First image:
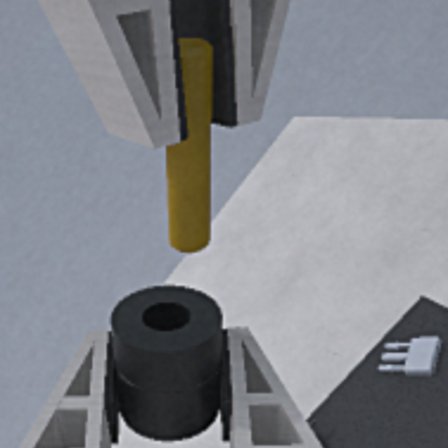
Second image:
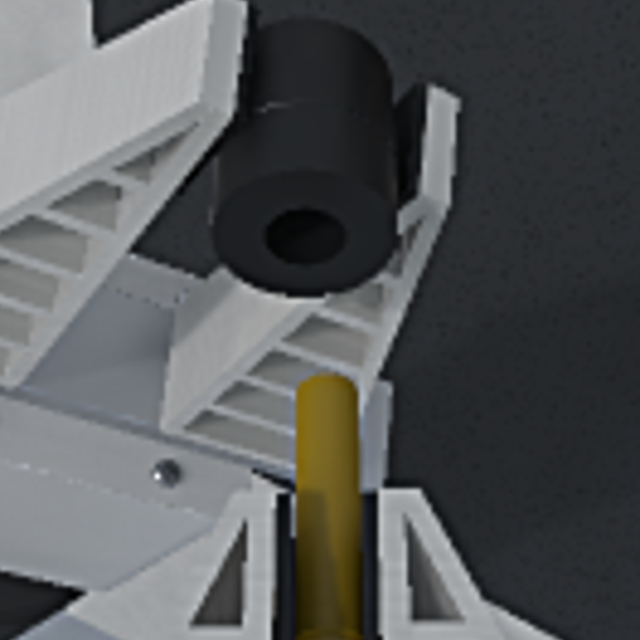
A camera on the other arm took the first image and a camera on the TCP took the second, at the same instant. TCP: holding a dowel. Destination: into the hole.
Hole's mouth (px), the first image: (166, 316)
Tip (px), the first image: (189, 245)
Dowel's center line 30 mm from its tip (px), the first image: (187, 62)
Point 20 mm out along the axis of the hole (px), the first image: (162, 223)
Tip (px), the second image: (327, 387)
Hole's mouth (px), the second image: (305, 237)
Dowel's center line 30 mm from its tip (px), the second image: (329, 626)
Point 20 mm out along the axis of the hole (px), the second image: (305, 379)
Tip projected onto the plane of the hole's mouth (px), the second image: (325, 266)
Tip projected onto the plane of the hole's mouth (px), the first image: (190, 325)

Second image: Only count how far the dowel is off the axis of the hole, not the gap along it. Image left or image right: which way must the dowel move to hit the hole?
Image left

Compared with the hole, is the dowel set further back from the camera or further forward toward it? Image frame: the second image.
Further back

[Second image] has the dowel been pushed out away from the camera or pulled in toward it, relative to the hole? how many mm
pushed out away from the camera, 5.1 mm

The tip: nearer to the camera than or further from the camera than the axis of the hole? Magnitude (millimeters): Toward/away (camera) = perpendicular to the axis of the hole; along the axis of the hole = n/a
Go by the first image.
Nearer, 3.3 mm
